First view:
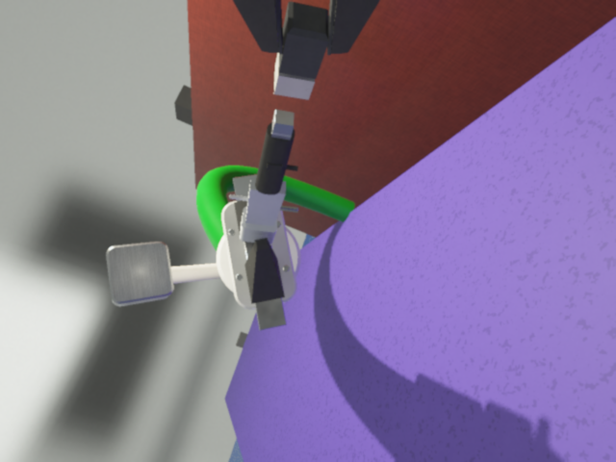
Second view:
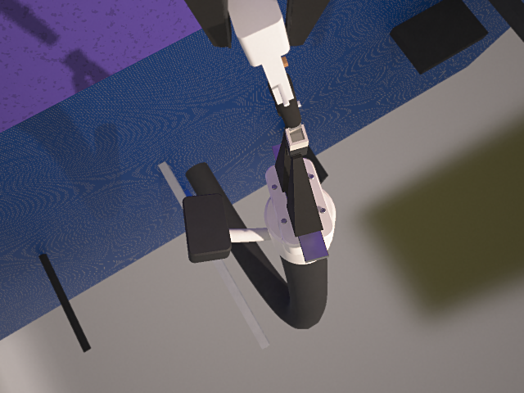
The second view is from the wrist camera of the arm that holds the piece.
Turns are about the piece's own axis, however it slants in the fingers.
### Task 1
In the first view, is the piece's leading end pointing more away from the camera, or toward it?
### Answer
Toward
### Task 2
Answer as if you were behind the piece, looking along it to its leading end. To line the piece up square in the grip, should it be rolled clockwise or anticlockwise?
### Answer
Clockwise
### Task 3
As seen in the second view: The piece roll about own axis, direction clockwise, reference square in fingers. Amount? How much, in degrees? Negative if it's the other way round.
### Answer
-16
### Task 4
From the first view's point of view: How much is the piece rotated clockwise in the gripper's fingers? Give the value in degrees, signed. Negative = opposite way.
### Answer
16
